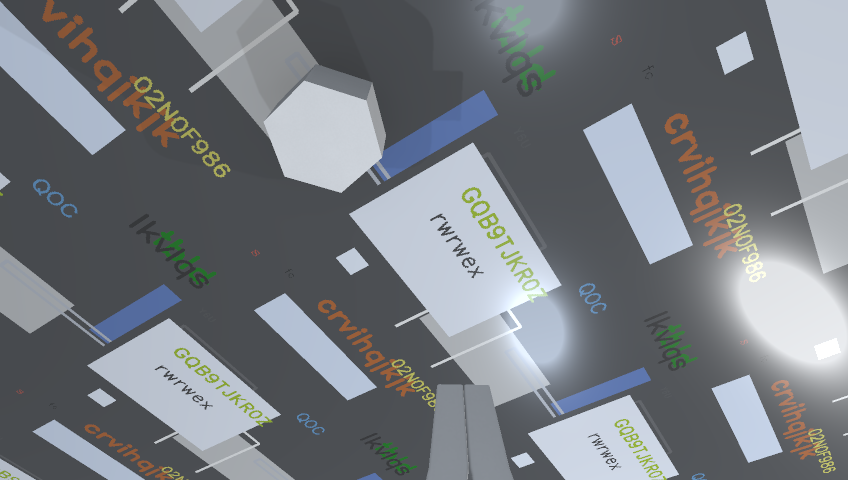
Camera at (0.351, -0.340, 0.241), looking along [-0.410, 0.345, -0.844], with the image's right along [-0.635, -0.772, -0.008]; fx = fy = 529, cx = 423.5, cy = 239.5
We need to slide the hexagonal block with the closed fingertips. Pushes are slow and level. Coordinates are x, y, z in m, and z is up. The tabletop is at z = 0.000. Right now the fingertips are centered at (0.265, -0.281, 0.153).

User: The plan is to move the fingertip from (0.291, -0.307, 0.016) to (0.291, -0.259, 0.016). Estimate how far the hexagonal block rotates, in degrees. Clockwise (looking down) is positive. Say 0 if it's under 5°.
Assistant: 24
